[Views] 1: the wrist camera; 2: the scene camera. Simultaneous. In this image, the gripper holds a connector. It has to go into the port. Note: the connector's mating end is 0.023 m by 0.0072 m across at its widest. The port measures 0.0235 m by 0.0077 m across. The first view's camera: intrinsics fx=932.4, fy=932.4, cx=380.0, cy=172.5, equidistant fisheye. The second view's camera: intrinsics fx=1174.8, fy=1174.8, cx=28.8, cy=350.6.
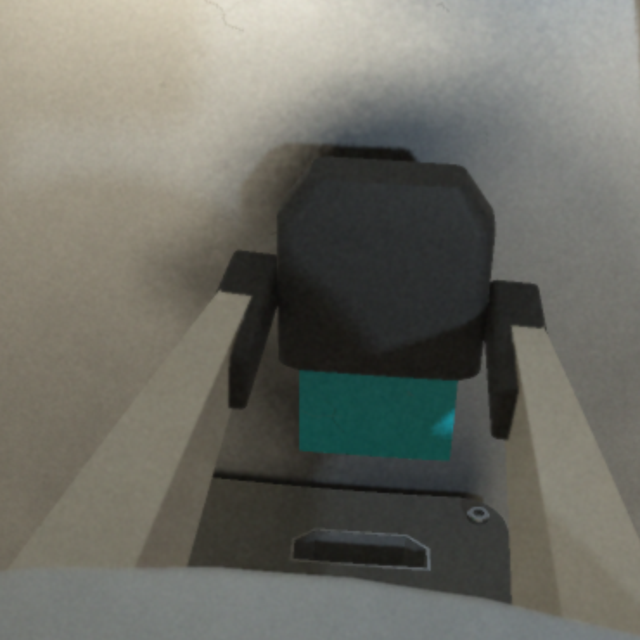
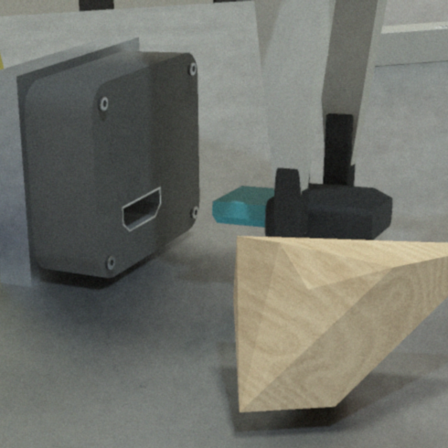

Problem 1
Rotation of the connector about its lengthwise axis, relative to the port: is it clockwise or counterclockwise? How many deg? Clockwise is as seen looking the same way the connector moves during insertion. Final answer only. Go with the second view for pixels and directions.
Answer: 4° clockwise
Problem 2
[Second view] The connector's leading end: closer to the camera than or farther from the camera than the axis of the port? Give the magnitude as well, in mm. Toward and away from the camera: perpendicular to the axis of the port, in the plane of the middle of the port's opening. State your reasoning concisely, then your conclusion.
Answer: The second view: leading end at (226, 205), port at (142, 210)
The first view: leading end at (375, 443), port at (360, 548)
Let g be the gap along the axis, d the offset away from the second view's camera, and s the offset downward in the second view
s ≈ -4.2 mm
In the second view it looks 24.5 mm out along the axis: 0.89 g + 0.47 d = 24.5
In the first view it looks 0.3 mm across the axis (right is positive): -0.97 d + 0.24 s = 0.3
Solving: g = 28.2 mm, d = -1.3 mm
So: 1.3 mm closer
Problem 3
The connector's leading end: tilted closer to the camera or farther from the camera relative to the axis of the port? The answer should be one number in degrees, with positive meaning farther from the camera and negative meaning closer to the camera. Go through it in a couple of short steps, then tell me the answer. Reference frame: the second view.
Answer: Leading end at (226, 205)
30 mm back along its center line: (327, 213)
If it were straight, that would be at (325, 215)
The difference has a component of 1.9 px farther from the camera
At about 1.2 px/mm, that's 1.9 / 1.2 = 1.6 mm
Its back end leans asin(1.6 / 30) = 3° that way, so its leading end points closer to the camera
So: -3
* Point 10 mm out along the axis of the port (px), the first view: (365, 508)
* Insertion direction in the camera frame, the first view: [-0.10, 0.92, 0.38]
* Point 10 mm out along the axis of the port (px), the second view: (171, 213)
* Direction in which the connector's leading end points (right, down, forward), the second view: [-0.86, -0.14, 0.49]
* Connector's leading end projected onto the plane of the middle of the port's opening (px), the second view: (141, 196)
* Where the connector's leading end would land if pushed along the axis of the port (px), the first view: (360, 566)
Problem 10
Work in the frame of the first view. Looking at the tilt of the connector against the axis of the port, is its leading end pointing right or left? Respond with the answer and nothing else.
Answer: Right
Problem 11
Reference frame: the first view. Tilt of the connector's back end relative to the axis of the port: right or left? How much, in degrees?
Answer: 3° left
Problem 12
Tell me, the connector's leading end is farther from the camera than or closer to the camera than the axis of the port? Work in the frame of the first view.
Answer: Closer
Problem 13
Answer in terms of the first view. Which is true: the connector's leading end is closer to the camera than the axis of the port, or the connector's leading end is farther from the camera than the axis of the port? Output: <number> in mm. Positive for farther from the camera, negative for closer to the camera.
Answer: -4.4
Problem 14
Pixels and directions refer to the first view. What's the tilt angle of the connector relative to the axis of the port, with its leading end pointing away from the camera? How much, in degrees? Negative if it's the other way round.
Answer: 0
